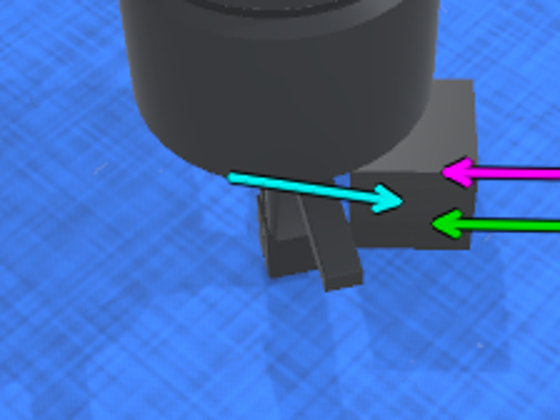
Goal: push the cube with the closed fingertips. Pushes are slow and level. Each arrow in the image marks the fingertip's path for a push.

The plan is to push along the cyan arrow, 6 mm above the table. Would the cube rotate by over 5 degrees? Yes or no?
Yes
